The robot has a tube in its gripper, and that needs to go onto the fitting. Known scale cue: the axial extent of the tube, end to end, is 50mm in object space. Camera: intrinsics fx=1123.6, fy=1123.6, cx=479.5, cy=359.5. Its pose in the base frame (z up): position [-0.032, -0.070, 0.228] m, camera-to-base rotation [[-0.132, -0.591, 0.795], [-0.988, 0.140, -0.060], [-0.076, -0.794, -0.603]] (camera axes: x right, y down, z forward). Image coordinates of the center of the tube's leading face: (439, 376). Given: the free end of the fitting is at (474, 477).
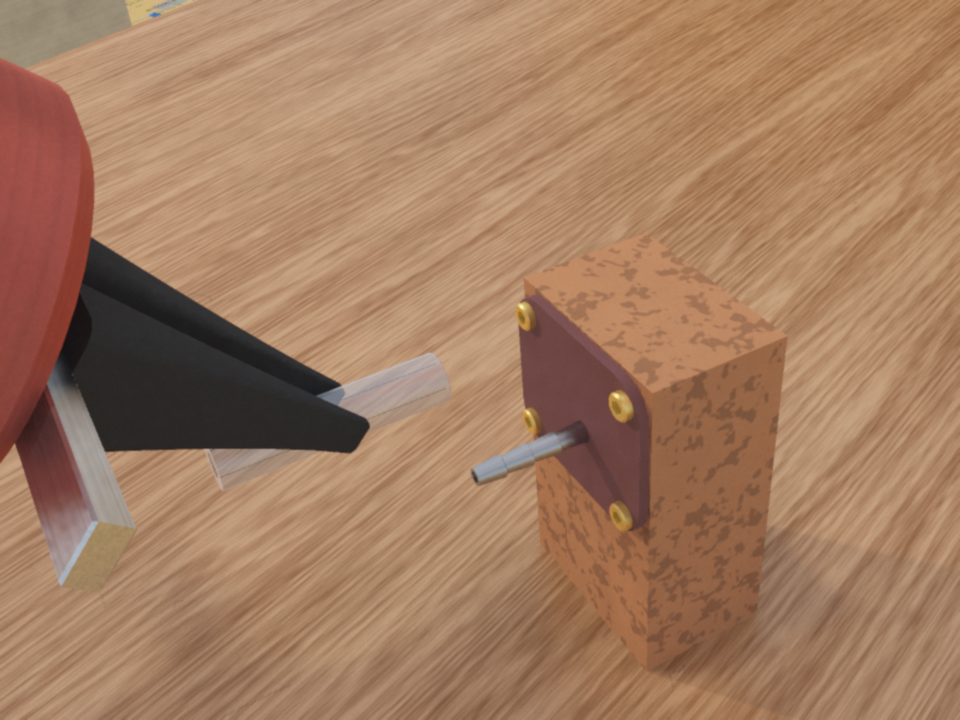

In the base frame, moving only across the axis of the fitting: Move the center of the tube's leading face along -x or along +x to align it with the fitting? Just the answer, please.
-x
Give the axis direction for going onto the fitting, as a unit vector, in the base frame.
[0.35, -0.94, 0.00]
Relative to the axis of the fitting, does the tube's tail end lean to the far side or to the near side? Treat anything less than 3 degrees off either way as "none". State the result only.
none
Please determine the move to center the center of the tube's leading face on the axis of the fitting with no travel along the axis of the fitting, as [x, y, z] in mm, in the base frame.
[-9.4, -3.6, -21.5]
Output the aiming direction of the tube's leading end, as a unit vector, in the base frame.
[0.35, -0.94, 0.00]
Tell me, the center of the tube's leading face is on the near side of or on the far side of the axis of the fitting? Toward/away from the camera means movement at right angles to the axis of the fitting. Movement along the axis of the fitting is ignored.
Near side
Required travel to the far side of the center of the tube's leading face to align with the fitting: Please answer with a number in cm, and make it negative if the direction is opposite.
0.72
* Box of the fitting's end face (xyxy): [470, 468, 479, 486]
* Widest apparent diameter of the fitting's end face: 19 px
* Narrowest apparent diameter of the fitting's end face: 6 px
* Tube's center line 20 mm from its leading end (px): (352, 410)
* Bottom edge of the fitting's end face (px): (478, 486)
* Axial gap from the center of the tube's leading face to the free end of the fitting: 0.11 cm
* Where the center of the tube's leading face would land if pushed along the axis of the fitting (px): (444, 374)
